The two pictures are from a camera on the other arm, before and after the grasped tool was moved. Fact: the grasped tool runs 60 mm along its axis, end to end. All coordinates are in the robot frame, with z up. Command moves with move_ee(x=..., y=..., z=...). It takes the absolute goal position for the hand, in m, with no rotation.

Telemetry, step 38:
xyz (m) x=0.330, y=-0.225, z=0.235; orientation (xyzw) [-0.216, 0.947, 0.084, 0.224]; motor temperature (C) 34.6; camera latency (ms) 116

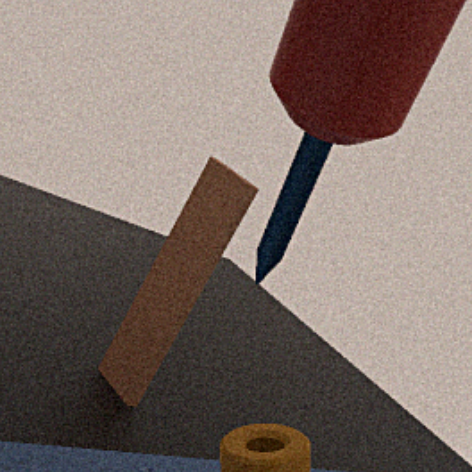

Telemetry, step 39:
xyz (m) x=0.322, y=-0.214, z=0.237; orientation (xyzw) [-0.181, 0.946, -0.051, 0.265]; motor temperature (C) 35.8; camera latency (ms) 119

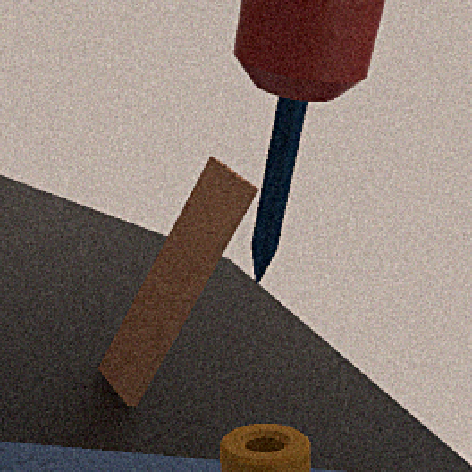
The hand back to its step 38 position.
move_ee(x=0.330, y=-0.225, z=0.235)
